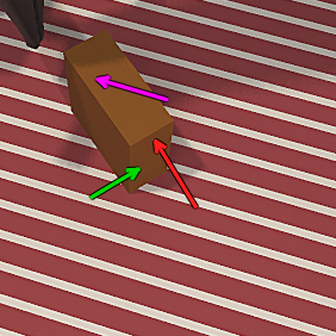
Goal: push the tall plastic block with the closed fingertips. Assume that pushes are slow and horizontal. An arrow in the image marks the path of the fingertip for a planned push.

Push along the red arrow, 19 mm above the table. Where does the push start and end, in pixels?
From [195, 206] to [155, 141]

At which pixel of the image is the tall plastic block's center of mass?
[117, 115]

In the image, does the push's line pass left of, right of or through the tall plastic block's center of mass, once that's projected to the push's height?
Right of it

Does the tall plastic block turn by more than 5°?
Yes.
